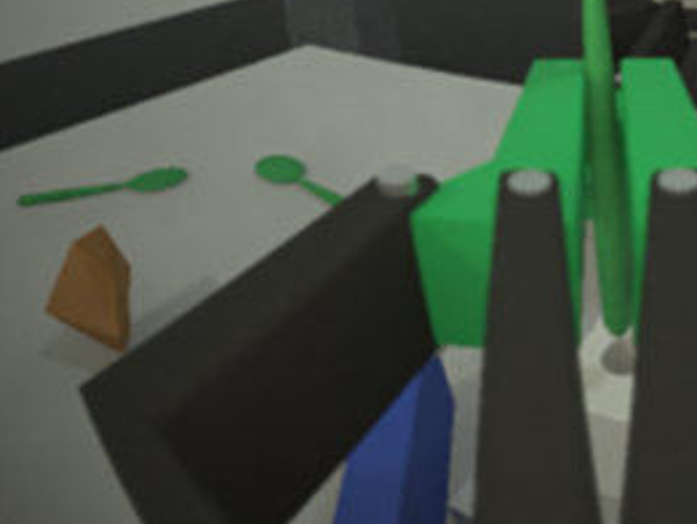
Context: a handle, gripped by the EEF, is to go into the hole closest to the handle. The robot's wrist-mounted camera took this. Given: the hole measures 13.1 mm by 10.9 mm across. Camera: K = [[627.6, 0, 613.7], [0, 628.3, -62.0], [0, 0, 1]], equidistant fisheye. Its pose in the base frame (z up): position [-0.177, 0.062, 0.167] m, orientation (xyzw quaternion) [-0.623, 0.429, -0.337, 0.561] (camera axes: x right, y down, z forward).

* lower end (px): (619, 330)
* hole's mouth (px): (626, 355)
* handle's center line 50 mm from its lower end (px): (603, 129)
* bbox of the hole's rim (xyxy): [600, 337, 652, 375]
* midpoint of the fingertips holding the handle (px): (603, 111)
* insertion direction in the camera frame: [0.06, 0.99, 0.14]
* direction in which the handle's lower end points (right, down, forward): [0.06, 0.99, 0.14]
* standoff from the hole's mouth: 0.011 m
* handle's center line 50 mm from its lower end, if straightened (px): (603, 130)
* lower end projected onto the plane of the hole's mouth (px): (622, 362)
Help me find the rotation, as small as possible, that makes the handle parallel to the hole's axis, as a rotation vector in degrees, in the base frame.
[0, 0, 0]
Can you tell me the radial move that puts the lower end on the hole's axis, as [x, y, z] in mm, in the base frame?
[2.3, -0.1, 0.0]
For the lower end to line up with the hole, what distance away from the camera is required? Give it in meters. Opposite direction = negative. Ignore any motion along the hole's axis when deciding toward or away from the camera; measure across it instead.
0.002
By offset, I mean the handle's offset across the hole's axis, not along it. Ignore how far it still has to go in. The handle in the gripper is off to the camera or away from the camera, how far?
To the camera, 2 mm.
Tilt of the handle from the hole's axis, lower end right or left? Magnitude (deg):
0°
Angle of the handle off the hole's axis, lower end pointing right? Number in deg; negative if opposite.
0
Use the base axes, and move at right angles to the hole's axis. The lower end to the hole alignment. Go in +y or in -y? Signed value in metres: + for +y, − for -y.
0.000
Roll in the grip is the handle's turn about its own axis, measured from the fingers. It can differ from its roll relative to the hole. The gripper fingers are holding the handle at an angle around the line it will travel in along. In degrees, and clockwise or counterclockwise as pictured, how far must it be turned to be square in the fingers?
25 degrees, counterclockwise
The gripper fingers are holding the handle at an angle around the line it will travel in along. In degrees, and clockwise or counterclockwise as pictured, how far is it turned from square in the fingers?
25 degrees, clockwise
